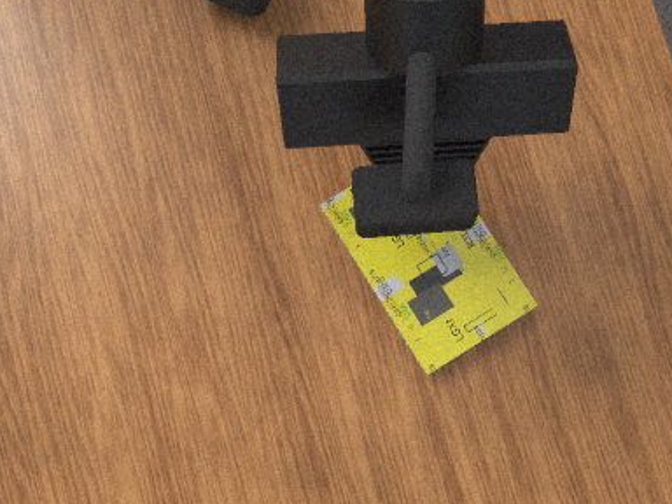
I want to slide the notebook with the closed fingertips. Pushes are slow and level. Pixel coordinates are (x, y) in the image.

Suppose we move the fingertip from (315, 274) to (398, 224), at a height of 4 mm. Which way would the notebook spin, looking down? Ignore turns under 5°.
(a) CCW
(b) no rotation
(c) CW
c
